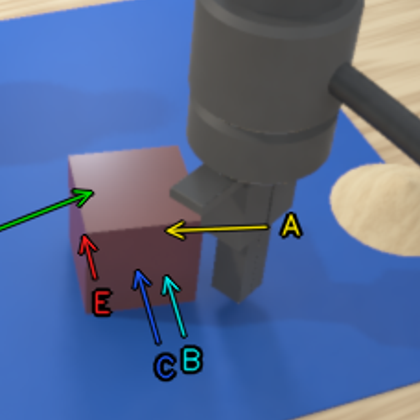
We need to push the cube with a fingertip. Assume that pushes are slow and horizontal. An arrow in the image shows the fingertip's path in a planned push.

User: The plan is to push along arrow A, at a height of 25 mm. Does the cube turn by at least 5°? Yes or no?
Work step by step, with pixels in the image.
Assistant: The push goes from (266, 227) to (168, 230).
In the image, it goes mostly left.
The center of mass is at (132, 228).
The push's line passes through the center of mass.
Pushing left, through the center of mass, slides it with almost no turn.
Answer: No
